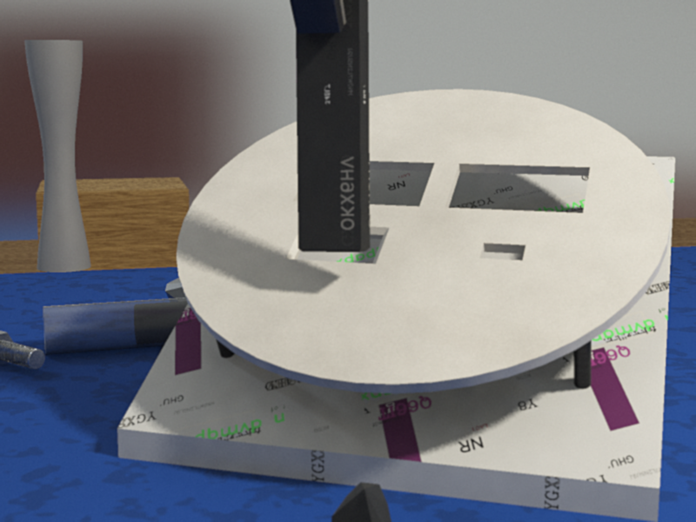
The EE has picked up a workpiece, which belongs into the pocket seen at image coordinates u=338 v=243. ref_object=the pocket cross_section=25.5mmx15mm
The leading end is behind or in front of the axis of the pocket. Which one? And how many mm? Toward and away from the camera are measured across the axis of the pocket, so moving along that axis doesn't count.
in front, 19.0 mm
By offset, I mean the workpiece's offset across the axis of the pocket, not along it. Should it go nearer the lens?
No
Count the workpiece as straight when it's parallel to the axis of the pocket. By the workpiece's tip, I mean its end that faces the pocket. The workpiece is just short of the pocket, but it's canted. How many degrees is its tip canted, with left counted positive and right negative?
+9.6°
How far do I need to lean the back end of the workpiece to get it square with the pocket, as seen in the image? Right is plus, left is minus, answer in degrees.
-9.6°
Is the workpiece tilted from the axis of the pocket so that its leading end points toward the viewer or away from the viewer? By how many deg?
toward, 33.6°
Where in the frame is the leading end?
[334, 251]
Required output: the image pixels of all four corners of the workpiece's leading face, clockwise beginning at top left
[302, 251], [310, 250], [366, 251], [358, 252]
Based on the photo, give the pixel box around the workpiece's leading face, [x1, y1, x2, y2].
[302, 250, 366, 252]
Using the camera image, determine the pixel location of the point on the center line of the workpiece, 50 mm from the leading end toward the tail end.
[332, 79]
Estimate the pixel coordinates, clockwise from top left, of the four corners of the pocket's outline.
[306, 226], [382, 230], [371, 260], [292, 255]
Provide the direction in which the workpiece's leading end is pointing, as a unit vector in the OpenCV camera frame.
[0.01, 1.00, 0.06]
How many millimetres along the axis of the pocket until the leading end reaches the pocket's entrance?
11.2 mm
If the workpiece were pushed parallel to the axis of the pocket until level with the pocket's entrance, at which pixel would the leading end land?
[339, 280]
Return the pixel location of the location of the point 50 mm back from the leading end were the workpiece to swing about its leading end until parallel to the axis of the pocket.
[307, 102]
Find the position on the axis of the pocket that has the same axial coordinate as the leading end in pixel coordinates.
[332, 214]
